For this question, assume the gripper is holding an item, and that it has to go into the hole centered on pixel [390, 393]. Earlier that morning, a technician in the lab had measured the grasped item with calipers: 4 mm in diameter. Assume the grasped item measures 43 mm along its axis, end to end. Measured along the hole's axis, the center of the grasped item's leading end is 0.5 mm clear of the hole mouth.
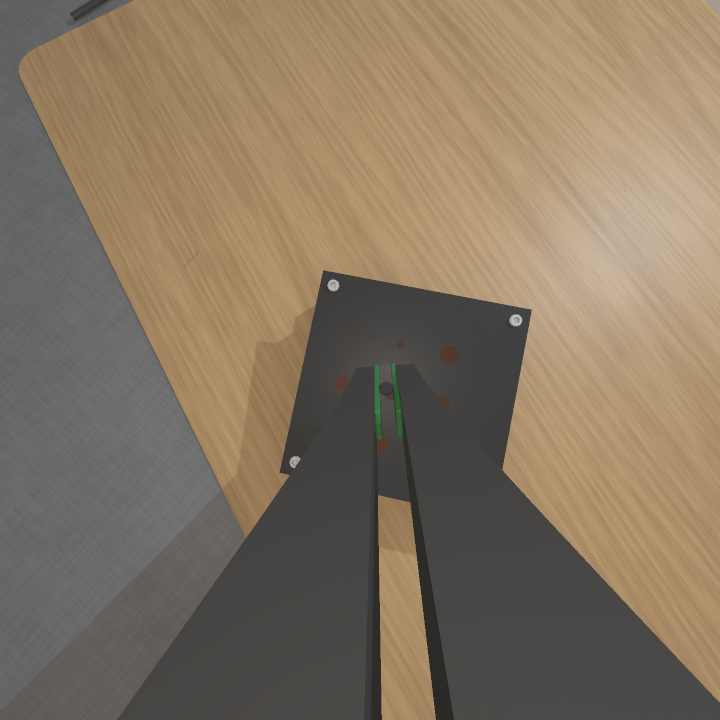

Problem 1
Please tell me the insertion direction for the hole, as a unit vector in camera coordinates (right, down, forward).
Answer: [0.06, 0.07, 1.00]
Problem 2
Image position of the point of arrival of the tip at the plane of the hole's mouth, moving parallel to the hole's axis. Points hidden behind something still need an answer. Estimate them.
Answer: (385, 368)
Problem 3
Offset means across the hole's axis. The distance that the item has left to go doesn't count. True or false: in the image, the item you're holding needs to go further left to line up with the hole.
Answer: False
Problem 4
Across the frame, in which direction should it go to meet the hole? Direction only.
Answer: right
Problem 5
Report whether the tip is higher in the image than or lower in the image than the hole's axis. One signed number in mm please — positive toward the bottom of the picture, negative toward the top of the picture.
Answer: -9.7
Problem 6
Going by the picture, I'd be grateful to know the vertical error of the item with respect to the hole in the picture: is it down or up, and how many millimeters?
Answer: Up, 9.7 mm
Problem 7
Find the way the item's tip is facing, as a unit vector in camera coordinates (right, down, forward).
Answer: [0.05, -0.11, 0.99]
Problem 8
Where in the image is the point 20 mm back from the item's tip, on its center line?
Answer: (385, 376)
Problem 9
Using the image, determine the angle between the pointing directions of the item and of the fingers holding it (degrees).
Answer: 13°
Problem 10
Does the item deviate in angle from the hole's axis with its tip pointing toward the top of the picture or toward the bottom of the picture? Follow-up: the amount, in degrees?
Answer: Up, 10°
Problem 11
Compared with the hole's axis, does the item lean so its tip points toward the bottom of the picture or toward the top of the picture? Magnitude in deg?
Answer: Up, 10°
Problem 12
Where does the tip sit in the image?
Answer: (385, 368)
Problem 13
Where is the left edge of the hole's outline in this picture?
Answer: (385, 393)
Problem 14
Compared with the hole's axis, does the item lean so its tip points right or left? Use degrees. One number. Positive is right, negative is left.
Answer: 0
